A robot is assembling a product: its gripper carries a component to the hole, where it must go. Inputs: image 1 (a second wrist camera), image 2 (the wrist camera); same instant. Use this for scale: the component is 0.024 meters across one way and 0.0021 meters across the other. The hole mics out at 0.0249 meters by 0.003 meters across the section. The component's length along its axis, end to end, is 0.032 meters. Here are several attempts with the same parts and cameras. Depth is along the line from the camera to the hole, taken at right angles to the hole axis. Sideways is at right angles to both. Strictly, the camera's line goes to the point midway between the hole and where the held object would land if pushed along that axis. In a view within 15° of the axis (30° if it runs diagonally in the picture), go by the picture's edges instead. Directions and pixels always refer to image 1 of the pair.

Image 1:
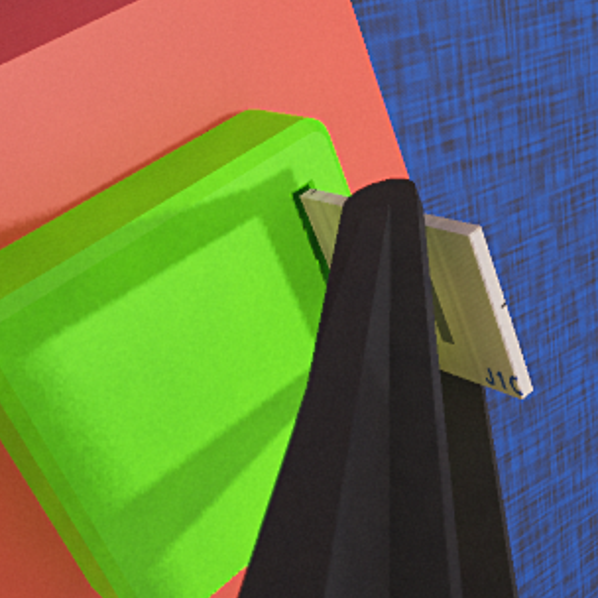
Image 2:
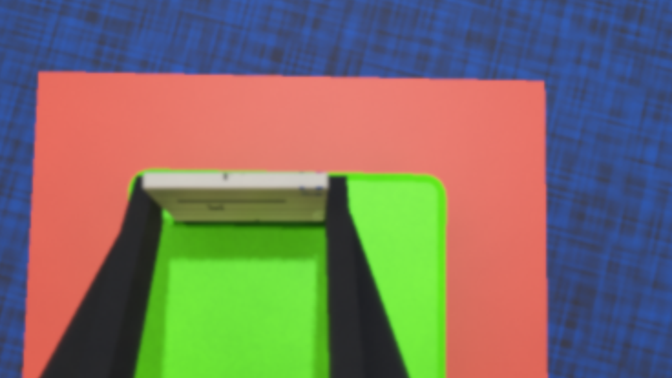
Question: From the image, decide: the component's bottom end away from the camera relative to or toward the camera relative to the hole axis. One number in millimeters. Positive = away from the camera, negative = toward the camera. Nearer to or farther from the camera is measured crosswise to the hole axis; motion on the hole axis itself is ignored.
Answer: 0.2
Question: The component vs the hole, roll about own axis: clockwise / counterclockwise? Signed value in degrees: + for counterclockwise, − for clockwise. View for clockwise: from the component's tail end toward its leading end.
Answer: 1
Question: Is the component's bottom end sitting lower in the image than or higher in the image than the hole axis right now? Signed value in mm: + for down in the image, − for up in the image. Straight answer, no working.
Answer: -0.3
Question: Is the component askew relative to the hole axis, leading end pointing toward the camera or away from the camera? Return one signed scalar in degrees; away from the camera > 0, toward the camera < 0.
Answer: -1
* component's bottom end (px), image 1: (335, 266)

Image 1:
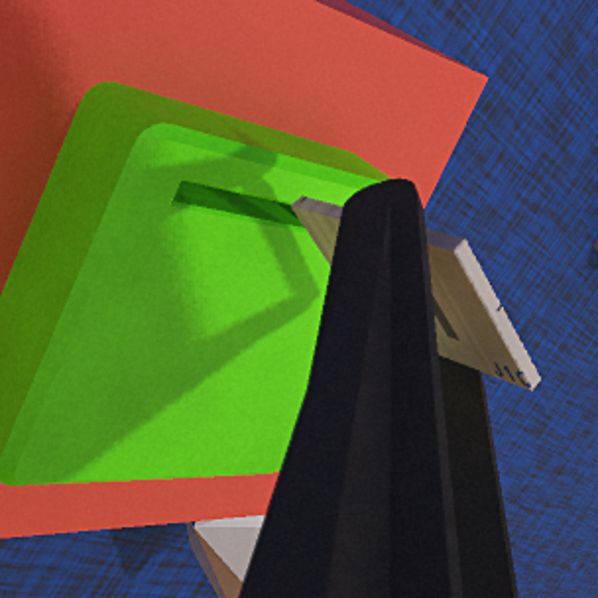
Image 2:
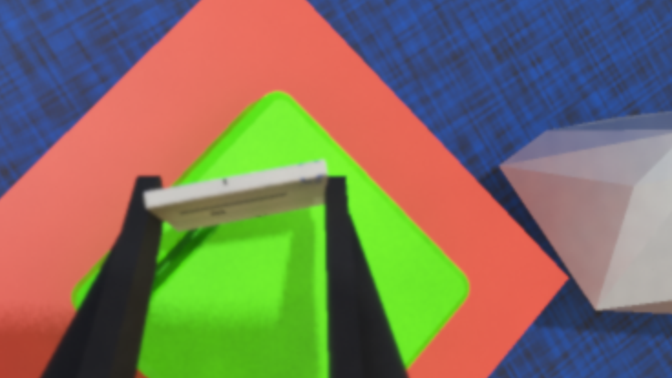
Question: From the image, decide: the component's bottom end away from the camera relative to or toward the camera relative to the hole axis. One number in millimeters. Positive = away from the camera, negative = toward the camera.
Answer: 10.6
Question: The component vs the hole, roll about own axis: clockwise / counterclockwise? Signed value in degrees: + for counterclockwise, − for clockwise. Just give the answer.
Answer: -37
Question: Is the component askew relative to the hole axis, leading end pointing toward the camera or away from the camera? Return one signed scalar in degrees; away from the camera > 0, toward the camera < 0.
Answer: 13
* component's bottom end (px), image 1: (337, 265)

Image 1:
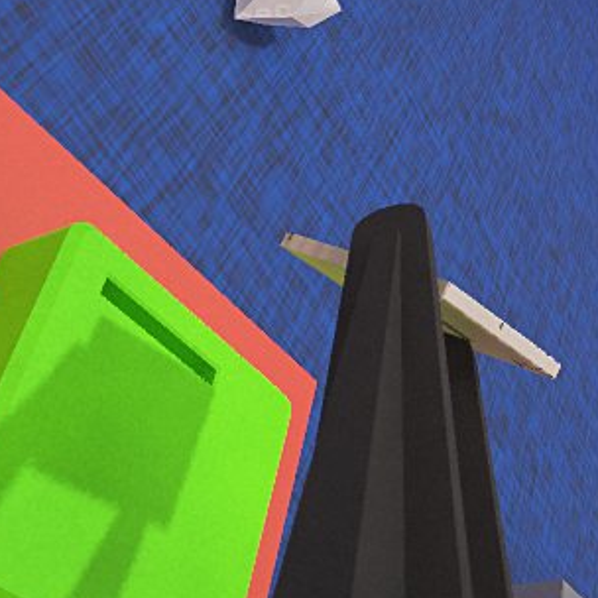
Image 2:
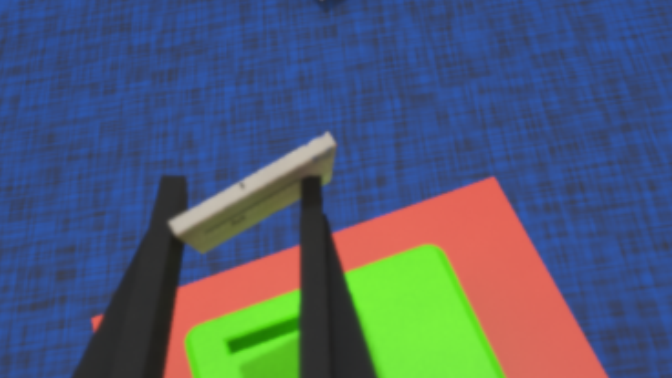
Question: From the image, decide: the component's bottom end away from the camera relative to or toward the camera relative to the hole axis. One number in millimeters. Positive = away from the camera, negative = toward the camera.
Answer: 3.8
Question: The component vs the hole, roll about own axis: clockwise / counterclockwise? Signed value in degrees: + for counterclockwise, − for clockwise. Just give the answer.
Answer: 10
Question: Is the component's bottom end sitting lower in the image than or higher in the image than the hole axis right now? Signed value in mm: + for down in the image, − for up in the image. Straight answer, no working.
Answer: -0.6
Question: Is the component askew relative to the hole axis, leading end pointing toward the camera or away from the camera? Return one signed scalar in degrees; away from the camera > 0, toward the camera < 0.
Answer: 24
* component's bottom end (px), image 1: (342, 278)
